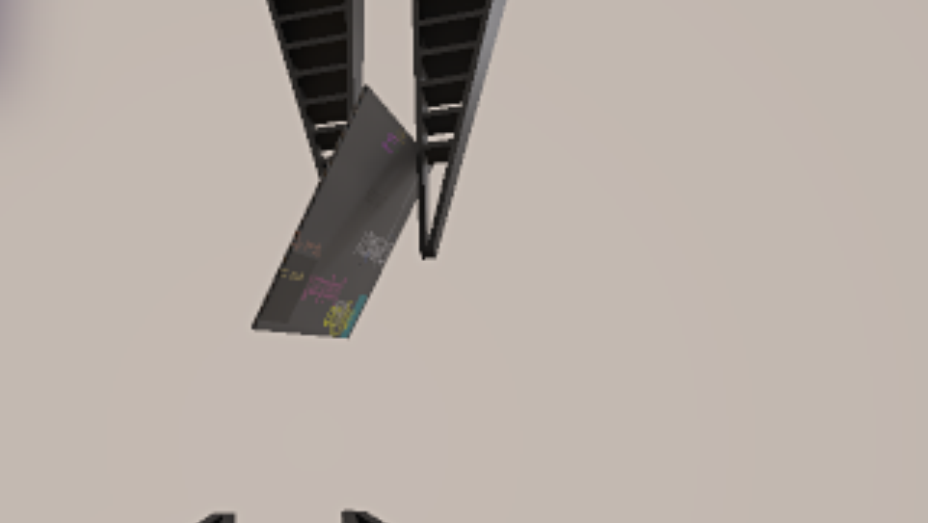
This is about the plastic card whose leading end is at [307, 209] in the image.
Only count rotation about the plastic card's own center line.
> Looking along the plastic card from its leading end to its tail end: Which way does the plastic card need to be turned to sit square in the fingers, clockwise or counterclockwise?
counterclockwise
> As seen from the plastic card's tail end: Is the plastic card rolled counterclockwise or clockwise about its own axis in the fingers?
counterclockwise
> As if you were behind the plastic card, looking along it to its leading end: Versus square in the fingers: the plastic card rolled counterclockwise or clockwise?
counterclockwise
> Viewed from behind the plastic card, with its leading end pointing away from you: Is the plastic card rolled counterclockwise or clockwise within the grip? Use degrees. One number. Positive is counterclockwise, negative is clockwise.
32
